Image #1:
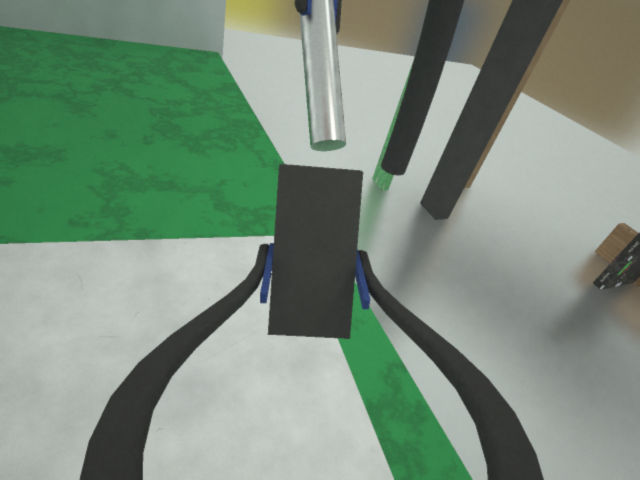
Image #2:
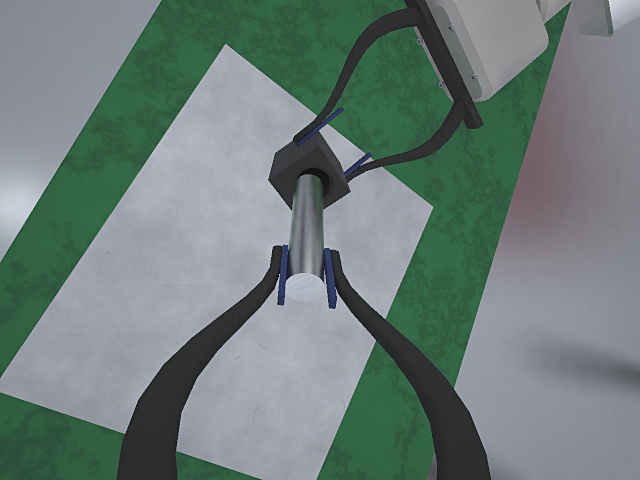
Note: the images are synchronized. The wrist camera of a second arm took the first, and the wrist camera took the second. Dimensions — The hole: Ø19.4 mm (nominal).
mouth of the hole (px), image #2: (313, 185)

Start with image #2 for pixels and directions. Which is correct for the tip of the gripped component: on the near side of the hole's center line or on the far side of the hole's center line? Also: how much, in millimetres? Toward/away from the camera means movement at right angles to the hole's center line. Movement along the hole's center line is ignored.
near side, 2.9 mm

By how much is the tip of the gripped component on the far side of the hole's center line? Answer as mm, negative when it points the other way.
-2.9
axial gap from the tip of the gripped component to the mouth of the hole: 10.8 mm
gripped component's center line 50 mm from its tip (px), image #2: (306, 245)

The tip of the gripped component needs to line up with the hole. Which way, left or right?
right

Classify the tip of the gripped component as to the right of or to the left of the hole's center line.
left
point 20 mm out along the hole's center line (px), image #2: (314, 197)
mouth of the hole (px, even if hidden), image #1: (317, 171)

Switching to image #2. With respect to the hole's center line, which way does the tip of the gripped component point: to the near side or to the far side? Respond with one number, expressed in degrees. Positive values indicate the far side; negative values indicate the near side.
-11.6

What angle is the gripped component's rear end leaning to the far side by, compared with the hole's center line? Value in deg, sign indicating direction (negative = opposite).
11.6
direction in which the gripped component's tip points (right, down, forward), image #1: [0.08, 0.99, -0.08]
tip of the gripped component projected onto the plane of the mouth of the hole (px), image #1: (326, 171)
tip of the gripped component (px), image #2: (308, 187)
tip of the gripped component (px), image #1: (328, 145)
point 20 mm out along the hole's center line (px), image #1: (320, 122)

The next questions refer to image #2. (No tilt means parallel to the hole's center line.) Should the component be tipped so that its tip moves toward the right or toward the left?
Its tip should move toward the left.
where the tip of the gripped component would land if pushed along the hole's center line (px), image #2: (308, 180)
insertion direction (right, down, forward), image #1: [-0.07, 1.00, 0.06]
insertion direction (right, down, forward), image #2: [-0.05, -0.43, 0.90]

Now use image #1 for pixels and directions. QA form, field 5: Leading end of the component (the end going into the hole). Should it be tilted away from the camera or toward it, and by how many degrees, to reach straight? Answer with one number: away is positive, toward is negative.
8.1°
